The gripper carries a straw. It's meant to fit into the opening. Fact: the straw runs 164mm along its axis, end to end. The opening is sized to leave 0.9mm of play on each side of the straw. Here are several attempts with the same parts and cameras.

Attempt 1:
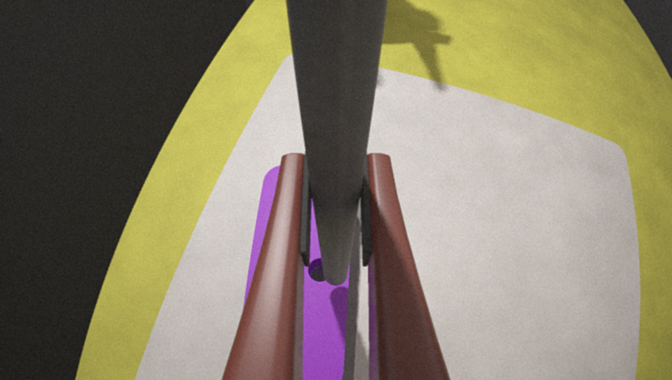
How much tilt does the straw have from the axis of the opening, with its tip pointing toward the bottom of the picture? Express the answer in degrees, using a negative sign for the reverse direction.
-2
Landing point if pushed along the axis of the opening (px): [335, 281]

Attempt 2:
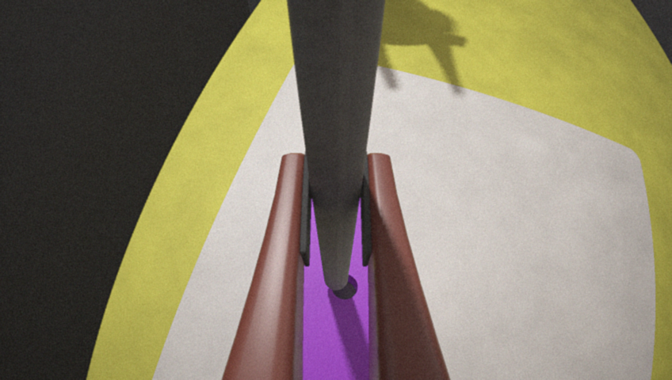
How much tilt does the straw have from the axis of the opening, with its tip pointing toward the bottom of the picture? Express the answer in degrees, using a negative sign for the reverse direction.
0
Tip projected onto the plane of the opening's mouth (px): [335, 282]

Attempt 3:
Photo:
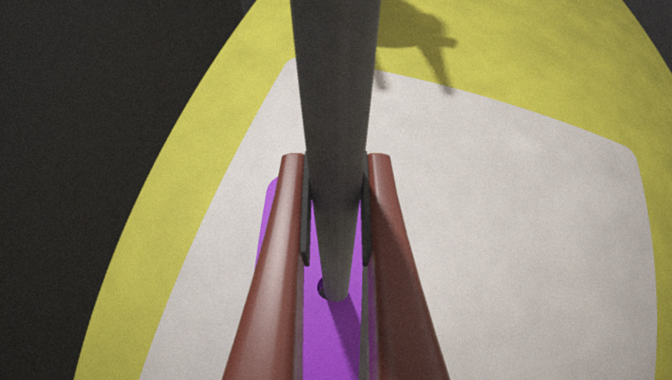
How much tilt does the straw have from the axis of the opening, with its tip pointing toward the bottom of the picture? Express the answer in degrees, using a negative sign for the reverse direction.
2
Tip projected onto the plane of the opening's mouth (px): [336, 292]

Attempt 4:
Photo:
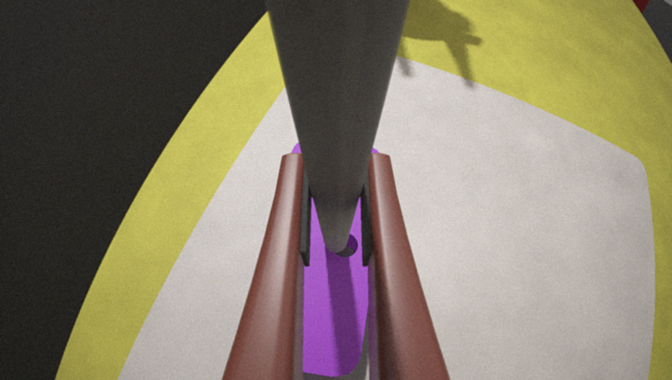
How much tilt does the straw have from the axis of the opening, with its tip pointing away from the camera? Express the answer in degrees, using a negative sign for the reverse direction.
13
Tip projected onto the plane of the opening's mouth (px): [335, 243]

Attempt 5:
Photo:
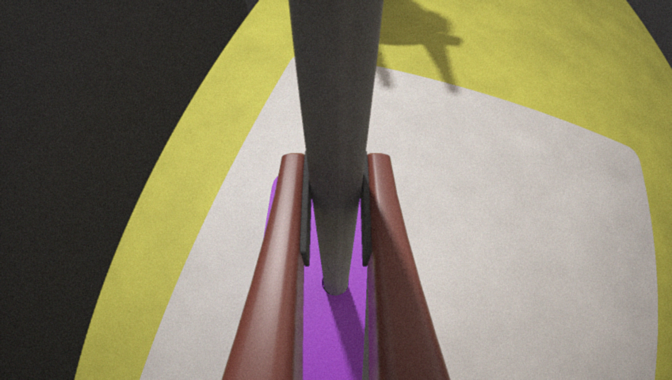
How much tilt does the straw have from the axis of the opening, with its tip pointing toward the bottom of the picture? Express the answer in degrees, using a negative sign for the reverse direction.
0
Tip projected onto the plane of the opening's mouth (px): [335, 285]

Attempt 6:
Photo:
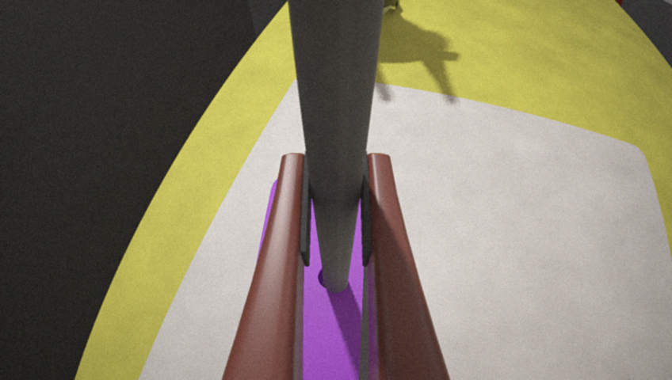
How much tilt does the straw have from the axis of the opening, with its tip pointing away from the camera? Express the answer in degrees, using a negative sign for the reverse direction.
8
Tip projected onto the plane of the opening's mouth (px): [336, 281]
